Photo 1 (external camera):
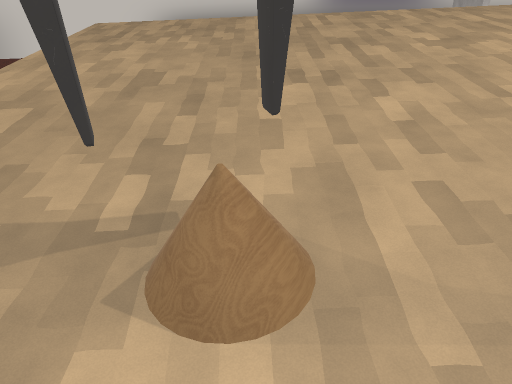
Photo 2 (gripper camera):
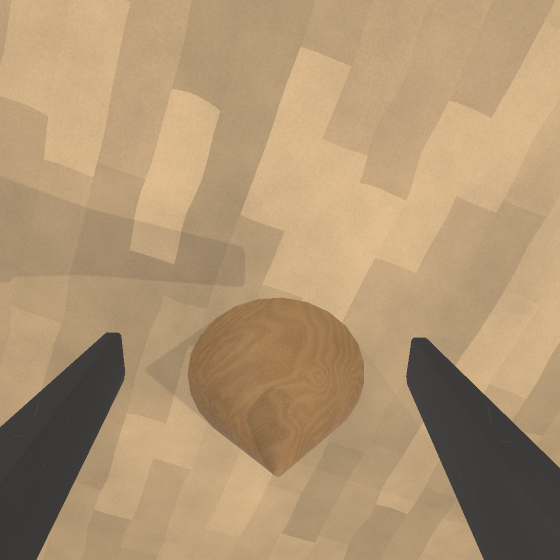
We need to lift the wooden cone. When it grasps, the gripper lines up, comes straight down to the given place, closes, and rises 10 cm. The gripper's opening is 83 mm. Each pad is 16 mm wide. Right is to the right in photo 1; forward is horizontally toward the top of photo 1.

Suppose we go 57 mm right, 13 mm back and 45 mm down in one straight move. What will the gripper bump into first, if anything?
The wooden cone
